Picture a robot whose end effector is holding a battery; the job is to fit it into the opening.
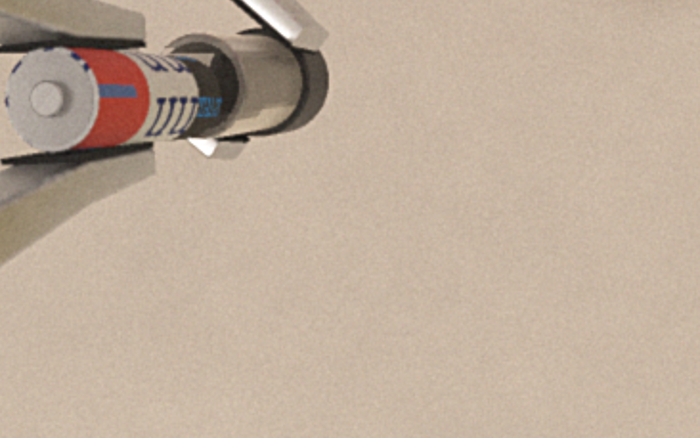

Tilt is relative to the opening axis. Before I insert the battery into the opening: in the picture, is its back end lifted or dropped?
Lifted
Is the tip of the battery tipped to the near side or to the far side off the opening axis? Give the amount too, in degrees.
Far side, 2°
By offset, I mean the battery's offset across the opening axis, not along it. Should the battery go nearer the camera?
Yes
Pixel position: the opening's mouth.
[196, 86]
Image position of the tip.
[182, 98]
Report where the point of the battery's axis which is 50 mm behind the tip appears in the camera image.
[49, 98]
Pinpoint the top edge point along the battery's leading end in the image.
[180, 56]
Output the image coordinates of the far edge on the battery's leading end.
[144, 101]
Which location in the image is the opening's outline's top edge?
[193, 41]
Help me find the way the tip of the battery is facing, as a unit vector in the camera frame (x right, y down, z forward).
[0.41, -0.06, 0.91]
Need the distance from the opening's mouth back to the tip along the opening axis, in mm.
2.6 mm
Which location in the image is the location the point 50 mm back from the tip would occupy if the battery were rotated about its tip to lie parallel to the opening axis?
[39, 110]
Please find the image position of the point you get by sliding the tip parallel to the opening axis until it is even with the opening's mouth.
[188, 97]
